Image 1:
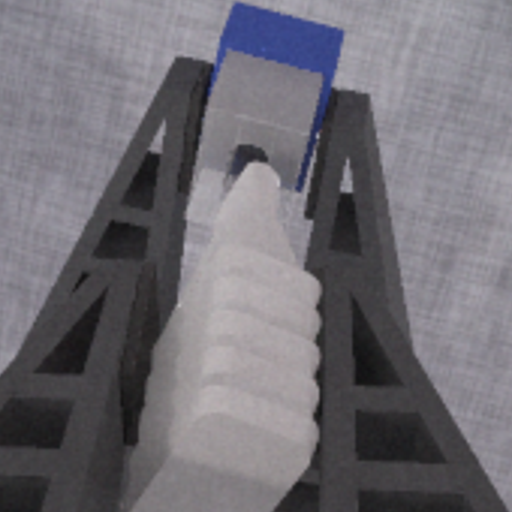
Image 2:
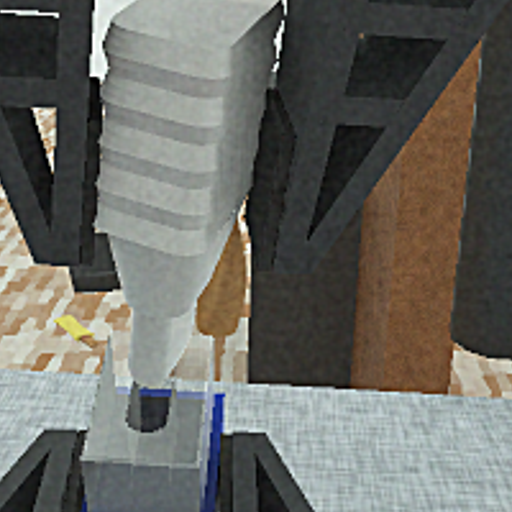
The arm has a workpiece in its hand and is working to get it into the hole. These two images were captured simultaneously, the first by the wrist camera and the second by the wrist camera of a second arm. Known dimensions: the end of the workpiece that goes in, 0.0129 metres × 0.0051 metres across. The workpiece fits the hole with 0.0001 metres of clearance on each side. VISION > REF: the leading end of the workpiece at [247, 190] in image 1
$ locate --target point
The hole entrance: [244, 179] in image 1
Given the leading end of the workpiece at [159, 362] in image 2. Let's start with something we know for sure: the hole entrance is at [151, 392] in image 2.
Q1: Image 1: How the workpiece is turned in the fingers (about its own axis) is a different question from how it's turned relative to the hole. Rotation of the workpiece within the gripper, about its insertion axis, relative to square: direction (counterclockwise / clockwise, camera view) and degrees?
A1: clockwise, 26.8°

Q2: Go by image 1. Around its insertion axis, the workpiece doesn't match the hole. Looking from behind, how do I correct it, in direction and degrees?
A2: Counter-clockwise by 16.1°

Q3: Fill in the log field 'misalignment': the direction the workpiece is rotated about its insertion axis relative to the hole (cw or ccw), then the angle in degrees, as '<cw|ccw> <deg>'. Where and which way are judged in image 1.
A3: cw 16.1
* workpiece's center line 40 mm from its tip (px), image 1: [222, 426]
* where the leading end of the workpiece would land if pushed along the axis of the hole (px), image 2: [160, 382]

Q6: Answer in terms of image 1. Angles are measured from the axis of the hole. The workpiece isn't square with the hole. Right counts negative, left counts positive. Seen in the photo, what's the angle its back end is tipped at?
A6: -6.5°

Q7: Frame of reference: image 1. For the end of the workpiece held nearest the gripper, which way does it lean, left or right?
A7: right

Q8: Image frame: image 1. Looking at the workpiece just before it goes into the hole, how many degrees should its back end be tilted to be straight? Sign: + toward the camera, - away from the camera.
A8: -6.3°

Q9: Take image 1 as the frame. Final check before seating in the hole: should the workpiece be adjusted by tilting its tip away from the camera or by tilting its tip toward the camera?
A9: It should be adjusted by tilting its tip 6.3° toward the camera.
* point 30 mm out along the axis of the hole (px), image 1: [192, 348]
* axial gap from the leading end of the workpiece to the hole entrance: 3.8 mm
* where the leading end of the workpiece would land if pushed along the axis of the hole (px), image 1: [253, 172]

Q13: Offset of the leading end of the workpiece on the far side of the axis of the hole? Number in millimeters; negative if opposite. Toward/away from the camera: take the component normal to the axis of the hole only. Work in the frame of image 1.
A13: -1.8
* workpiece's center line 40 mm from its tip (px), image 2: [193, 78]
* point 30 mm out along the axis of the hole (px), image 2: [139, 208]
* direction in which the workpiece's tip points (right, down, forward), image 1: [0.03, -0.48, 0.88]
